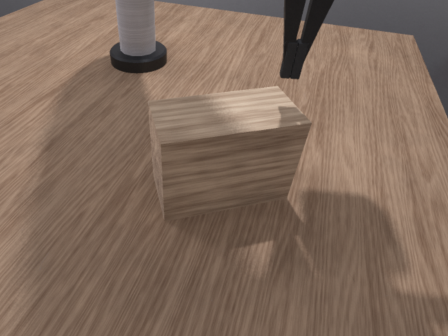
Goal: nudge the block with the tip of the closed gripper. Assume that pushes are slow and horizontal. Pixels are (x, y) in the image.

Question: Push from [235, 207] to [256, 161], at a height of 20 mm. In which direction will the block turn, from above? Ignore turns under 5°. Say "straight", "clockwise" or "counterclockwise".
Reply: counterclockwise
